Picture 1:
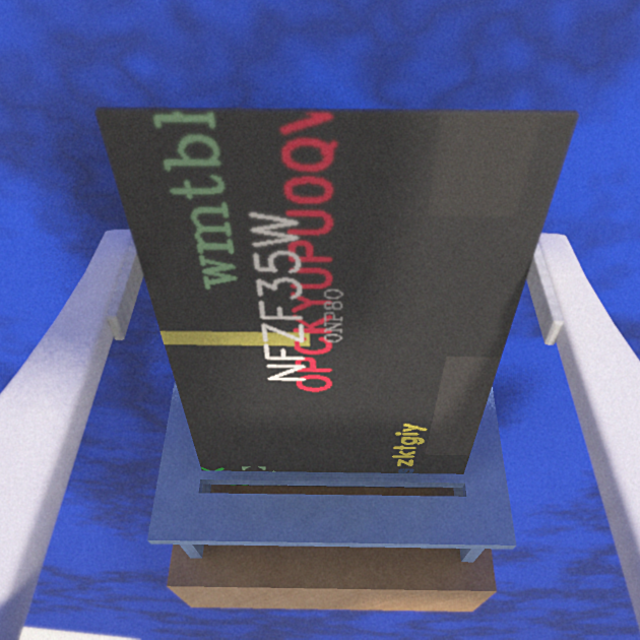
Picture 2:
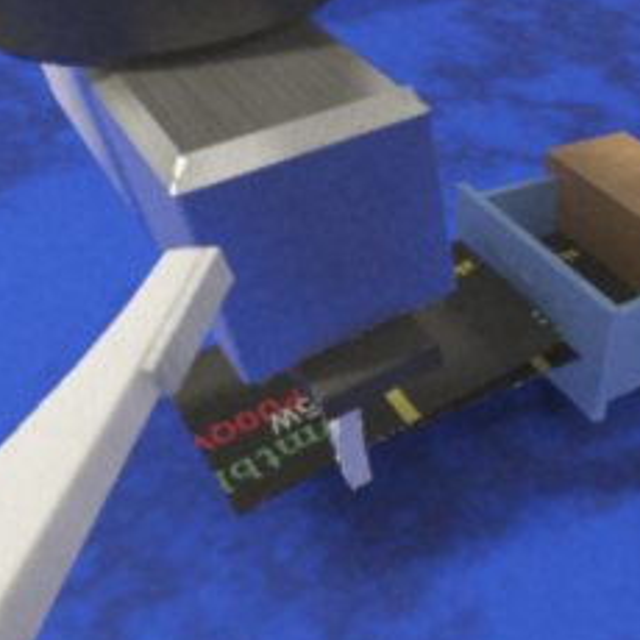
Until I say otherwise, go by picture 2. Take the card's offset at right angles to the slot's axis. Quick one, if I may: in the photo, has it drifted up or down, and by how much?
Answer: Down, 1.7 mm
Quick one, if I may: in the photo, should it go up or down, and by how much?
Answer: Up, 1.7 mm
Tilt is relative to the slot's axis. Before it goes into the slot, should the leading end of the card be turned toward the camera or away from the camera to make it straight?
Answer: away
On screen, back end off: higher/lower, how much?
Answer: Lower, 6°
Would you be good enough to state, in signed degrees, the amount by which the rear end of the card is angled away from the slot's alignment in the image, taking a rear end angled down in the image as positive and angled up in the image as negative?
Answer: +6°
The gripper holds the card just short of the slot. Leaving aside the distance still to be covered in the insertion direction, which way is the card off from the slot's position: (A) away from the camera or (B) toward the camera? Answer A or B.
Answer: A
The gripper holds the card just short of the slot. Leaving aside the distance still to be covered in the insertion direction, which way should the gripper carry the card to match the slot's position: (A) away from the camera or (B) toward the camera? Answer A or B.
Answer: B
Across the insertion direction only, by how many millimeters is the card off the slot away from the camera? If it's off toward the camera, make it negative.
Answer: +1.5 mm
